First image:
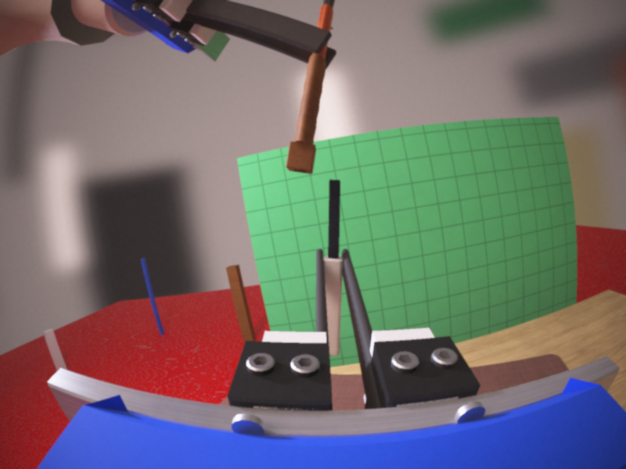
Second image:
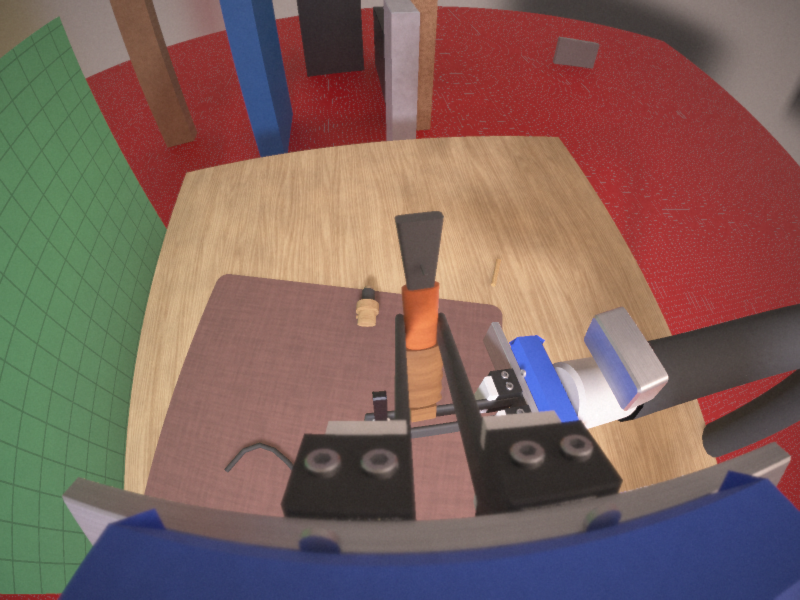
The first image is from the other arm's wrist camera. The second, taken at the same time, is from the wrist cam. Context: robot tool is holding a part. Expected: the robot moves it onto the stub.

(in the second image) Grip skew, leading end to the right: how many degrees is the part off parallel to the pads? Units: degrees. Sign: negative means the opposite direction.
2
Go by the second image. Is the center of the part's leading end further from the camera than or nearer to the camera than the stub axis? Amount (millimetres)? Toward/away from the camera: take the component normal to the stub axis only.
Nearer, 9.4 mm
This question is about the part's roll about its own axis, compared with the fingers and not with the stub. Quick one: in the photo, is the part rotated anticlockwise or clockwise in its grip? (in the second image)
It's rotated anticlockwise in its grip.
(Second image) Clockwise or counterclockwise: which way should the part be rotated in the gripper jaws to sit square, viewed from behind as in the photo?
Clockwise
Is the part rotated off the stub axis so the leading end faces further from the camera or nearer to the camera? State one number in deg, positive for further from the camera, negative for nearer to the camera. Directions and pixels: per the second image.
-7
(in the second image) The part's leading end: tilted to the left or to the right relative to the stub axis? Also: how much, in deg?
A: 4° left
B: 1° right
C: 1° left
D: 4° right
D
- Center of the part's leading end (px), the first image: (299, 170)
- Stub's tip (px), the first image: (334, 179)
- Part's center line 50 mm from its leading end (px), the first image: (320, 49)
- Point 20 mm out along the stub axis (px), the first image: (335, 132)
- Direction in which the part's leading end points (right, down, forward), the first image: [-0.15, 0.98, 0.09]
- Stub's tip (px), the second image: (379, 394)
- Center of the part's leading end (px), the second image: (421, 412)
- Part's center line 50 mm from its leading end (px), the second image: (421, 330)
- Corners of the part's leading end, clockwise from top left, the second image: (407, 406), (431, 401), (436, 418), (411, 422)
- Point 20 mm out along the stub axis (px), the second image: (378, 371)
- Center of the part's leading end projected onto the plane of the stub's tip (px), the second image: (421, 414)
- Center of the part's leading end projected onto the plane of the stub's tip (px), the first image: (299, 176)
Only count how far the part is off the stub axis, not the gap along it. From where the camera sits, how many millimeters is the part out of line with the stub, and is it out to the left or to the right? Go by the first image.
13.6 mm, to the left
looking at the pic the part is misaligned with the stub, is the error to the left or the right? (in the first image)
to the left
